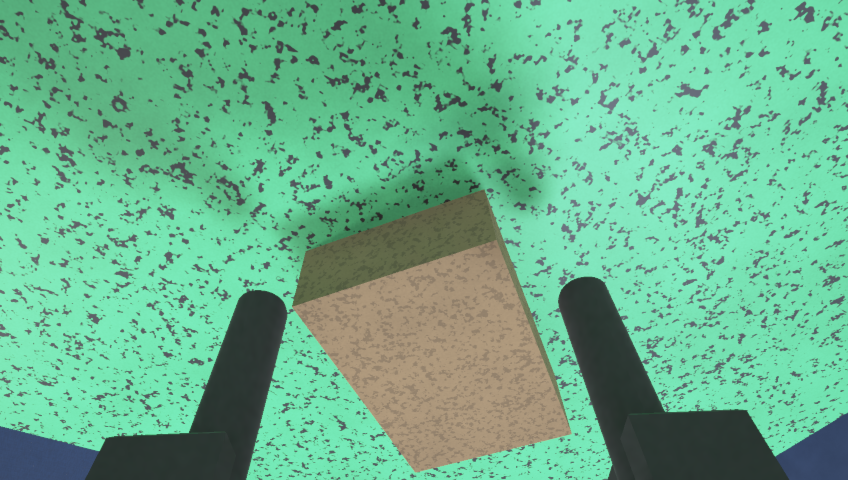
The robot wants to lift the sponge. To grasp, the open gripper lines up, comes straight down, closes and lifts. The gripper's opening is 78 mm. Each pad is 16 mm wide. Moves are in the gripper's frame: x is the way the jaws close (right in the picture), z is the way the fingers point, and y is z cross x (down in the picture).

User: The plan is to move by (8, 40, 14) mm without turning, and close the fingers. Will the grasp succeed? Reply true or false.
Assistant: true

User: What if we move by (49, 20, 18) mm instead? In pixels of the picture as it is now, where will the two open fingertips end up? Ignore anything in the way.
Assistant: (453, 304) and (683, 295)

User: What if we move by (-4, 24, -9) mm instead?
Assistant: (284, 385) and (543, 374)

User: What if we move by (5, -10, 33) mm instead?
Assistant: (314, 212) and (551, 203)

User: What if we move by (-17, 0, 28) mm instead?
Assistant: (252, 248) and (487, 239)

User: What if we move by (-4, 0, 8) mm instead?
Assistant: (277, 288) and (536, 278)

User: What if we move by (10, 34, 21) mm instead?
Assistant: (342, 335) and (559, 325)
